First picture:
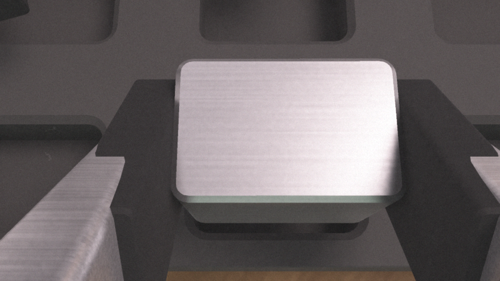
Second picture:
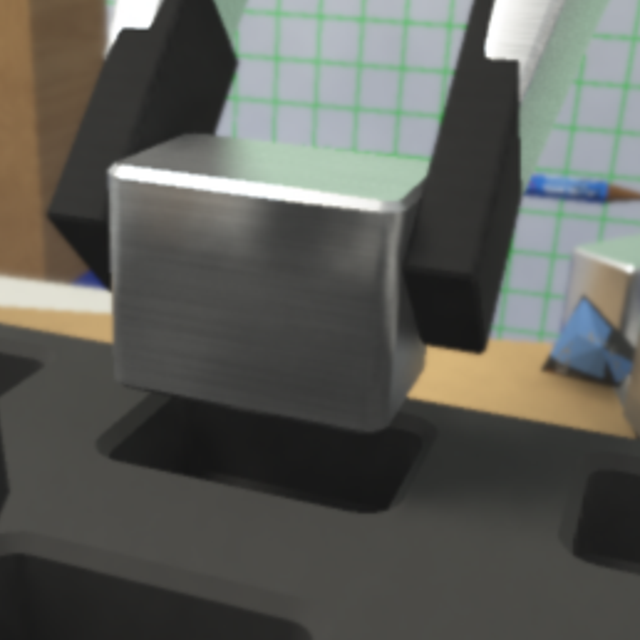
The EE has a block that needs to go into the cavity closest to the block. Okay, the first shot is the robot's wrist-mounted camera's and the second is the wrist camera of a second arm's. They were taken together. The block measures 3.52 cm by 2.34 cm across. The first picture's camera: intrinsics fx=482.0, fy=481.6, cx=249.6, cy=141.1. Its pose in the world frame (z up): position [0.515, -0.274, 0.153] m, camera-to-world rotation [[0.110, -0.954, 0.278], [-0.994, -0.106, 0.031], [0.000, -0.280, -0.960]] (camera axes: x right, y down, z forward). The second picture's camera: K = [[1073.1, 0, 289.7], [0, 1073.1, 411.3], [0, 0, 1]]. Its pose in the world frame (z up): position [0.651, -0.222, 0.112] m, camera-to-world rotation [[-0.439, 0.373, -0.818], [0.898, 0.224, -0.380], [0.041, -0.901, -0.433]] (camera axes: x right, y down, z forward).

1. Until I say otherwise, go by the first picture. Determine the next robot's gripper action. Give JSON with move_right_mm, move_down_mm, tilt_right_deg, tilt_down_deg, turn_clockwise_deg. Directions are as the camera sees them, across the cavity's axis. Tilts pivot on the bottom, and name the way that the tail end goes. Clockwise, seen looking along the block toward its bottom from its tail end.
{"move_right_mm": 0.0, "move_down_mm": 0.0, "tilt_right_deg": 0, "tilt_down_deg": 0, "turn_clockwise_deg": 0}

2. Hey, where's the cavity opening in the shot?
(276, 175)

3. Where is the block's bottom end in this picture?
(278, 166)

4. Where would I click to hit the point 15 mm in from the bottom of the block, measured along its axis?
(282, 147)

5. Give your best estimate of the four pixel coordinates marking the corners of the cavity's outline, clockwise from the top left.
(195, 122), (355, 122), (362, 232), (191, 232)

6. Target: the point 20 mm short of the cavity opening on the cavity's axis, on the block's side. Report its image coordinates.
(281, 152)

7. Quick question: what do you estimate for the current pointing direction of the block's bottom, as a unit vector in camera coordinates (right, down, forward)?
[0.00, 0.28, 0.96]

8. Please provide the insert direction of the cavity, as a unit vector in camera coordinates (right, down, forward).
[0.00, 0.28, 0.96]

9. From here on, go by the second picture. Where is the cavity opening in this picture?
(270, 436)

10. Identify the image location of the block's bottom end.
(273, 377)

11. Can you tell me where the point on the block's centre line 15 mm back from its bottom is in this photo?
(277, 264)

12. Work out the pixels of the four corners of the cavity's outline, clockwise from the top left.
(98, 449), (182, 376), (430, 423), (381, 510)

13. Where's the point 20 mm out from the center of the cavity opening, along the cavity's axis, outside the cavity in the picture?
(276, 291)

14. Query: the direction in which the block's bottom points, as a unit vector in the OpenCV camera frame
[-0.04, 0.90, 0.43]

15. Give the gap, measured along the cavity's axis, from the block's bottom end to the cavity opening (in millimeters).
8.4

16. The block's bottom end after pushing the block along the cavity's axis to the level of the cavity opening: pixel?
(270, 436)

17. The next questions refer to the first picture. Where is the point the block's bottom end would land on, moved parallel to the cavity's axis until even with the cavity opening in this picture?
(276, 175)
